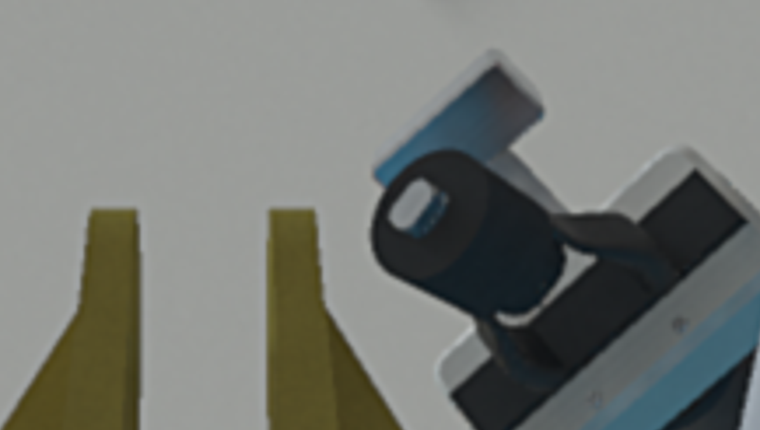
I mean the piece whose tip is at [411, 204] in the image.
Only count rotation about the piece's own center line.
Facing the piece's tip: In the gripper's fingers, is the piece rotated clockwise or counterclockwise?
Counterclockwise

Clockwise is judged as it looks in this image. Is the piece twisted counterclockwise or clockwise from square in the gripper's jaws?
Counterclockwise

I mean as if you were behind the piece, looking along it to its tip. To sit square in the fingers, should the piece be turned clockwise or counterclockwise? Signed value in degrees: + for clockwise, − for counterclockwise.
-10
